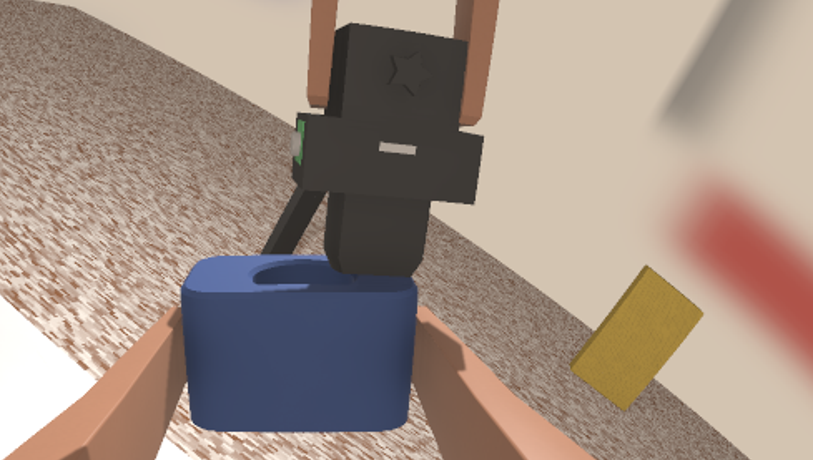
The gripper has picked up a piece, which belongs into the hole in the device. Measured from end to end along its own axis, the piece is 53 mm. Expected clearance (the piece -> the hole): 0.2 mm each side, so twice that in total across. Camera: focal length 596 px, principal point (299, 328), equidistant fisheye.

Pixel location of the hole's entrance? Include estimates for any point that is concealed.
(303, 274)
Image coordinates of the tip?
(371, 268)
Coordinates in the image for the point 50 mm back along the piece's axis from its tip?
(396, 47)
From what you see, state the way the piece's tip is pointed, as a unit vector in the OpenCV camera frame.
[-0.08, 0.92, 0.37]
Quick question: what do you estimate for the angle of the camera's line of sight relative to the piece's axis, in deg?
75 degrees
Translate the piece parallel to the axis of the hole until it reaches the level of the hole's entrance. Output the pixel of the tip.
(370, 272)
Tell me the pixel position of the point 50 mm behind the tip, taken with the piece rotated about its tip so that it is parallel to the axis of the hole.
(376, 45)
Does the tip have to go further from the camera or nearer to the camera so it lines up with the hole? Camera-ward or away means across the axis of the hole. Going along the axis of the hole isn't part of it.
Nearer
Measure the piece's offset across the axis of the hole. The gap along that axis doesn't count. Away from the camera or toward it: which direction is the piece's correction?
Toward the camera.
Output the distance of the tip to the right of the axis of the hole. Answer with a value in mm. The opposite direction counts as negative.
15.4
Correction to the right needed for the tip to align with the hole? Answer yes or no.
No
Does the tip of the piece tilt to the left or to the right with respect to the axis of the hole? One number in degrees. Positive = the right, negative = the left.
-5
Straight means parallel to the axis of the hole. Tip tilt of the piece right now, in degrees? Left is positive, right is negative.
+5°
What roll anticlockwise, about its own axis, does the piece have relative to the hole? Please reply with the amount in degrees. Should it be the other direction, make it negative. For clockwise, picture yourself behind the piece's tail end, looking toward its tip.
7
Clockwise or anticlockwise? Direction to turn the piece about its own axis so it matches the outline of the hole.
Clockwise
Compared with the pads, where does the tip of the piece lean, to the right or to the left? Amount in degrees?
0 degrees
